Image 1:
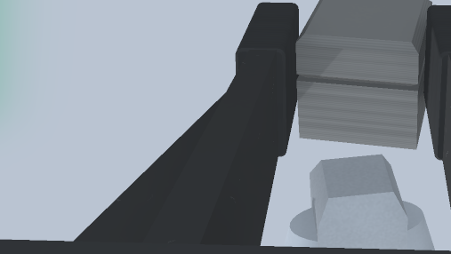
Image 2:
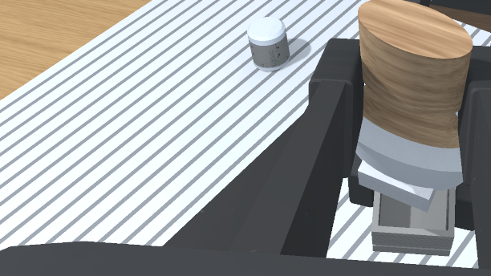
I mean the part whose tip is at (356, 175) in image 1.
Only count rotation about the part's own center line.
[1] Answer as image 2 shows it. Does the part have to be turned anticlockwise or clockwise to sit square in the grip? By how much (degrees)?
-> 19° anticlockwise

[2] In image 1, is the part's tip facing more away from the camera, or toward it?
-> toward
